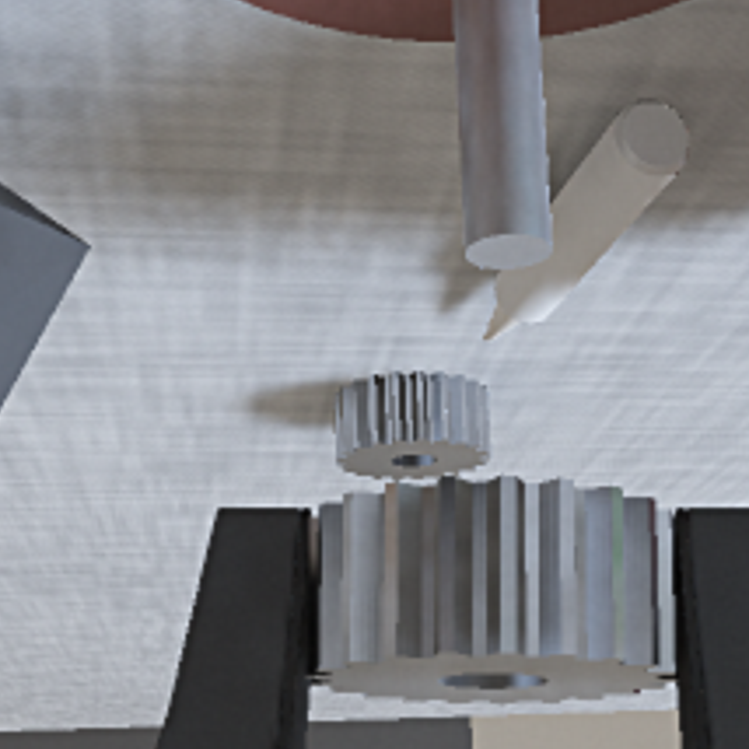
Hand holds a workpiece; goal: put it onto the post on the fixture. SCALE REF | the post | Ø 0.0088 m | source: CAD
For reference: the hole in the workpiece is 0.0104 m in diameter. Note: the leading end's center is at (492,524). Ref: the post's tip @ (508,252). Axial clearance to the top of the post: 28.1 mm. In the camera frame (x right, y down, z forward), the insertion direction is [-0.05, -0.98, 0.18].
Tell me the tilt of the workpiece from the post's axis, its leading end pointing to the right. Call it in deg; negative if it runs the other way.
3
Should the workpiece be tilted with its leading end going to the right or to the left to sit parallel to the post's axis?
left
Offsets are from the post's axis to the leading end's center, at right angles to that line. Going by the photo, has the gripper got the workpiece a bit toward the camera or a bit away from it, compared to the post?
A bit toward the camera, 1.4 mm.
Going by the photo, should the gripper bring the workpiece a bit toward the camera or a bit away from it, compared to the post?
A bit away from the camera, 1.4 mm.
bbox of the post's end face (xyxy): [465, 234, 552, 269]
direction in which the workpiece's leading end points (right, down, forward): [0.00, -0.98, 0.20]
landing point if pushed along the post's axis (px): (478,248)
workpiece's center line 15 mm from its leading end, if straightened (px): (500,679)
